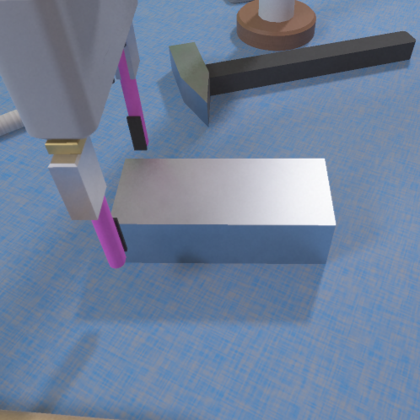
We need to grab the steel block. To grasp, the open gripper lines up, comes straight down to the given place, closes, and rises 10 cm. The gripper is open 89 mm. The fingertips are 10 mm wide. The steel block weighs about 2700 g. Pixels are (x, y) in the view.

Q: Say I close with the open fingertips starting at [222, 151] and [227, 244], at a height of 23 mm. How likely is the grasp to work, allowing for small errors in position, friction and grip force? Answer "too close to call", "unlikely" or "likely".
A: too close to call
